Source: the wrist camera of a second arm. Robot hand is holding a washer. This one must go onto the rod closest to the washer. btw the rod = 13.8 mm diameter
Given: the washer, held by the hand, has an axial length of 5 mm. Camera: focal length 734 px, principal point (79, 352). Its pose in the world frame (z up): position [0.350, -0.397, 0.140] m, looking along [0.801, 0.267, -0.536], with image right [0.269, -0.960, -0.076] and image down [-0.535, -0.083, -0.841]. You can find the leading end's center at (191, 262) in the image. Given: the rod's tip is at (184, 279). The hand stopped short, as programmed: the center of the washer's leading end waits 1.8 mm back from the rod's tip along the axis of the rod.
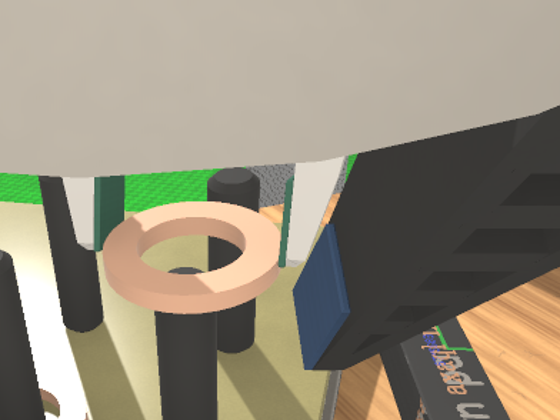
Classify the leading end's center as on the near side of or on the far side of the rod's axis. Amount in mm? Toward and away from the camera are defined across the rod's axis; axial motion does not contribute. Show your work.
Leading end at (191, 262), rod at (184, 279)
Gap along the axis ≈ 1.8 mm
Pushed straight on, it lands at (191, 269)
Its miss has a component of 9.3 px to the far side
Scale that way ≈ 2.57 px/mm
Offset = 9.3 / 2.57 = 3.6 mm
So: 3.6 mm to the far side
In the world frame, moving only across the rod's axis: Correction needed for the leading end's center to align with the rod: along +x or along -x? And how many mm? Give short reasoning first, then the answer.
Move right ≈ -1.6 mm, along [0.16, -0.99, 0.03]
Move to the far side ≈ -3.6 mm, along [0.98, 0.17, 0.12]
x: -1.6 × 0.16 + -3.6 × 0.98 = -3.8 mm
So: 3.8 mm -x
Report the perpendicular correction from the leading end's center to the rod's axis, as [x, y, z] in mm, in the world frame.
[-3.8, 1.0, -0.5]
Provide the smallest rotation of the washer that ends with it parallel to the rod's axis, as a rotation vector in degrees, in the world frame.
[0, 0, 0]
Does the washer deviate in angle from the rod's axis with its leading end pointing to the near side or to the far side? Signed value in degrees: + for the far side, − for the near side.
0
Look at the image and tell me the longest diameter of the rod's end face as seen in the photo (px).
46
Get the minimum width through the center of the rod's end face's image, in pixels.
25
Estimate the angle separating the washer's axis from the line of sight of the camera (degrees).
57
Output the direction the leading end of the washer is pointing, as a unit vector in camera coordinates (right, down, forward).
[0.12, 0.77, 0.63]
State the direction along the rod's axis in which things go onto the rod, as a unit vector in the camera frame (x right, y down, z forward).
[0.12, 0.77, 0.63]
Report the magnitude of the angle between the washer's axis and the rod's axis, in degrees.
0
